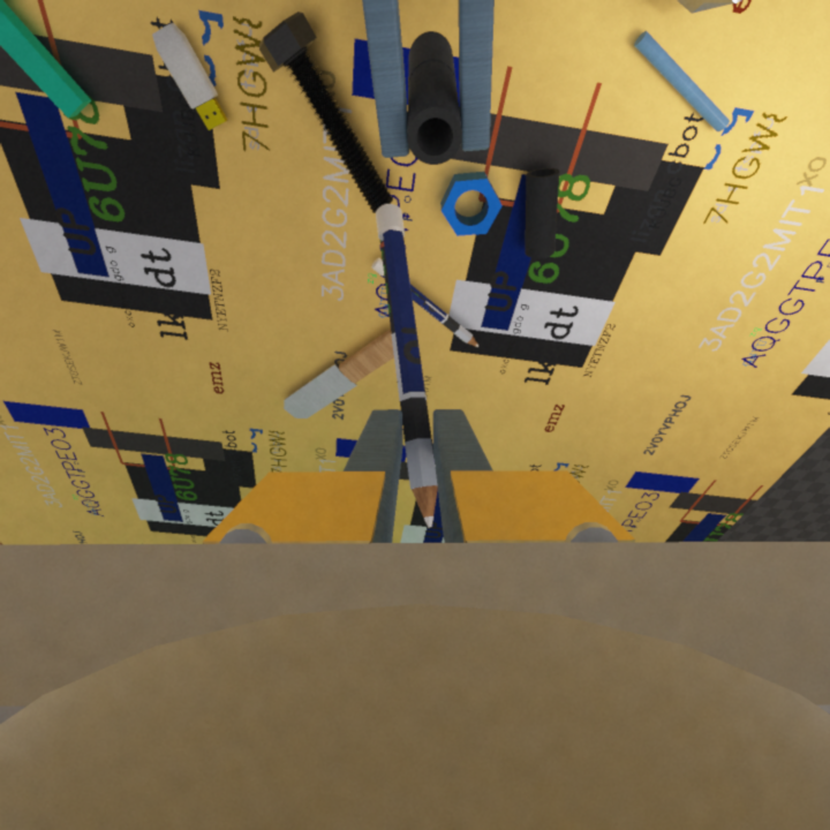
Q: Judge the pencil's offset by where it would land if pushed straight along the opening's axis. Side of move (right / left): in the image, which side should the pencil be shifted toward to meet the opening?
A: Right
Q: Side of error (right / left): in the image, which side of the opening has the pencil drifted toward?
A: Left
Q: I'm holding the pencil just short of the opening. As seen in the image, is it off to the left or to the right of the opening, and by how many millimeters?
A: To the left, 14.6 mm
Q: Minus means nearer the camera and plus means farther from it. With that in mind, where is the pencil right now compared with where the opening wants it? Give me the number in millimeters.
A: +19.7 mm
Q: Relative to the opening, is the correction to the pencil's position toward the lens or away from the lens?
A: Toward the lens
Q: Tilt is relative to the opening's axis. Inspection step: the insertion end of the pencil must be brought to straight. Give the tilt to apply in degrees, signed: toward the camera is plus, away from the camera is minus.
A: -18.7°
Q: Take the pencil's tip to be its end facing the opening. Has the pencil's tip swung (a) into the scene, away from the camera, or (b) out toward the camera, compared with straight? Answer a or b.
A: b
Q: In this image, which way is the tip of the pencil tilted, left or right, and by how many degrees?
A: Left, 7.4 degrees
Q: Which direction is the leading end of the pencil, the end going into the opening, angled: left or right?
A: left
